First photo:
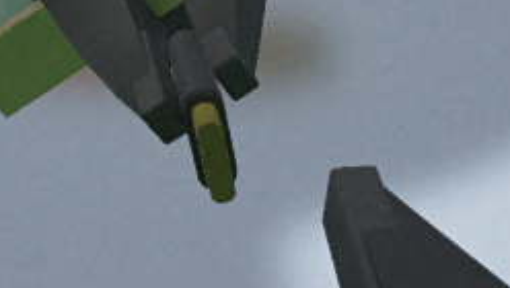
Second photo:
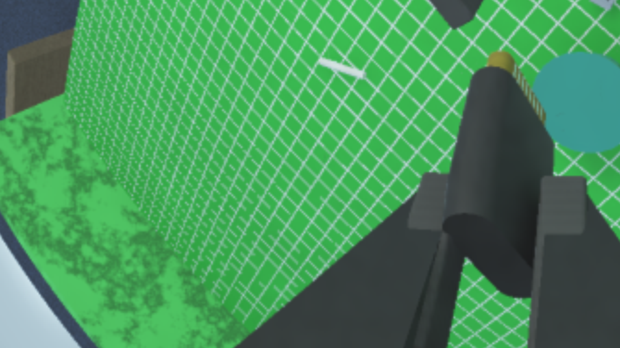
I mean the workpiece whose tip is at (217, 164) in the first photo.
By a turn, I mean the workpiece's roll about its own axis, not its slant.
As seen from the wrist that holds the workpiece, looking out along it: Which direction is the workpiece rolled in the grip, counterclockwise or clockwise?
counterclockwise

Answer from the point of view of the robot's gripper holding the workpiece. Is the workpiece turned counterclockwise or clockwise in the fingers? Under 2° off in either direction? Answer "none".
counterclockwise

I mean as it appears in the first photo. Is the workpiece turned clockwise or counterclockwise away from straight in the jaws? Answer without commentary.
clockwise

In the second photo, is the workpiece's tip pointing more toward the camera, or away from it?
away

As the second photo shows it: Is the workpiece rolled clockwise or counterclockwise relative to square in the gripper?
counterclockwise
